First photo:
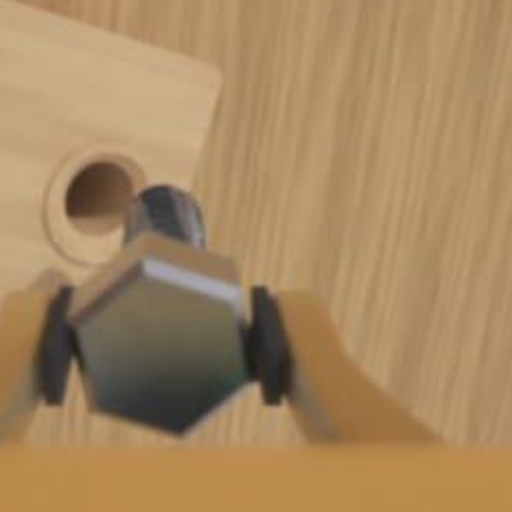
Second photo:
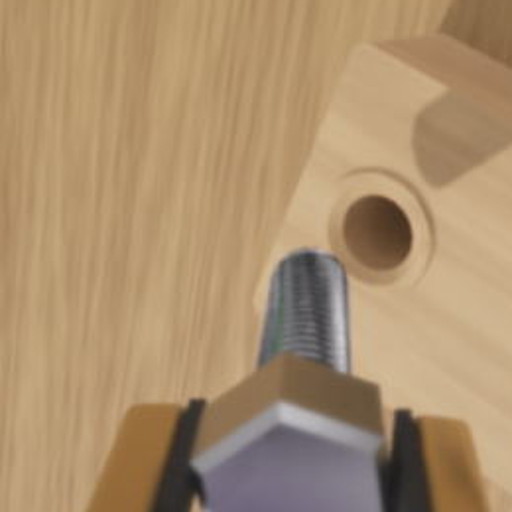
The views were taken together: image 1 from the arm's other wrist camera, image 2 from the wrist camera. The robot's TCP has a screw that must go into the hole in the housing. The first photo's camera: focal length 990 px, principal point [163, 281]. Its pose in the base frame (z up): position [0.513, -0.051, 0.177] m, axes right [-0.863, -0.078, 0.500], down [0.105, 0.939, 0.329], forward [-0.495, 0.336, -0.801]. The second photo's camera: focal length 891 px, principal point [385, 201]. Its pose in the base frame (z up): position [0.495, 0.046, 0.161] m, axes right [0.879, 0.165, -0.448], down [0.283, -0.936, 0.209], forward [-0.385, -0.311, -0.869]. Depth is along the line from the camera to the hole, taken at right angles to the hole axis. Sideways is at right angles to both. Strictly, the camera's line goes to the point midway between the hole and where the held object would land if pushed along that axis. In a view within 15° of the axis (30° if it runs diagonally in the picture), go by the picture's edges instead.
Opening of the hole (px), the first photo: [105, 202]
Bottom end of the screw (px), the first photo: [163, 219]
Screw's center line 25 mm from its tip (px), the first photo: [163, 273]
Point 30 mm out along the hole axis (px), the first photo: [198, 257]
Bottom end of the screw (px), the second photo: [309, 282]
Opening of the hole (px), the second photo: [371, 235]
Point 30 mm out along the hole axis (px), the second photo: [272, 288]
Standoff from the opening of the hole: 19.2 mm
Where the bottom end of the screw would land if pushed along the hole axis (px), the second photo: [368, 249]
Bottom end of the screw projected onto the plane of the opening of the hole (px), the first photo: [106, 188]
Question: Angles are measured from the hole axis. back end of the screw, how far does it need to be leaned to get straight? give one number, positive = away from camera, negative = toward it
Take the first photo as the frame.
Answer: +27°
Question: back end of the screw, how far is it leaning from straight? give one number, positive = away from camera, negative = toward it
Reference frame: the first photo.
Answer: -27°
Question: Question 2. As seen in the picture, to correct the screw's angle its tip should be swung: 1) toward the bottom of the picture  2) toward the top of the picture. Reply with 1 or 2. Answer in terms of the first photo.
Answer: 1
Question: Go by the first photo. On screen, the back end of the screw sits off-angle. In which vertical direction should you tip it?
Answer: Up
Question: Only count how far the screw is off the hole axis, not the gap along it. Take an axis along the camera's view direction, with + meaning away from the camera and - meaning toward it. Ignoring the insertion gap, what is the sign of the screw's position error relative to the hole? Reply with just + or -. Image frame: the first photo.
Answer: -
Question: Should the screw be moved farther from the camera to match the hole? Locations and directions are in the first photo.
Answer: Yes
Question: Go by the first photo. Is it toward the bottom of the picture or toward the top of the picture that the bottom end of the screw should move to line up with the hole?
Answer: Down
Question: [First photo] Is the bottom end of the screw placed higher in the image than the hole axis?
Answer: Yes
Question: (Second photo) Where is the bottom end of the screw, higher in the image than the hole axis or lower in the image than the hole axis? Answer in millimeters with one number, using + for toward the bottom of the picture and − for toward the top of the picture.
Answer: 1.8
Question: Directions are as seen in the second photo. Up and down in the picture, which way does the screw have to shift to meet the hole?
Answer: Up
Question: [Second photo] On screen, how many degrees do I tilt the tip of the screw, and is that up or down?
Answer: 20°, down
